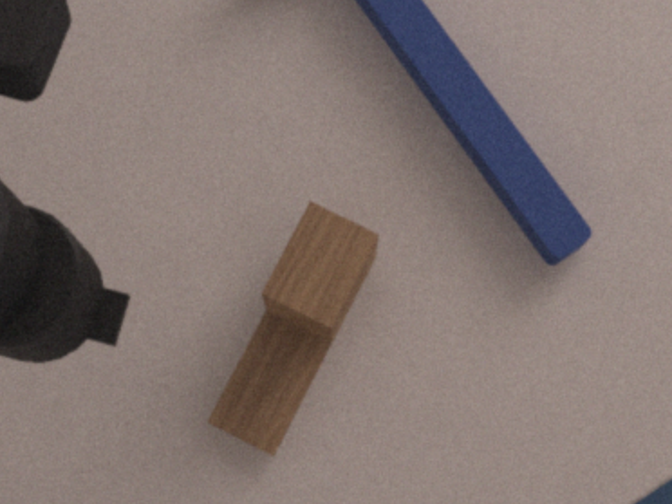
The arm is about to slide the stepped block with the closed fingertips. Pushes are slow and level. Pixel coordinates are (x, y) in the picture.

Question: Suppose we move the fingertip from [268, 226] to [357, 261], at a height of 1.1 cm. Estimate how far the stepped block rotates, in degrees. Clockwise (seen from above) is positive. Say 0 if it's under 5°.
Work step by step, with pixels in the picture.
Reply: In the picture, it goes mostly right.
The center of mass is at [311, 296].
The push's line passes above the center of mass.
Pushing right, above the center of mass, turns it clockwise.
Answer: 43
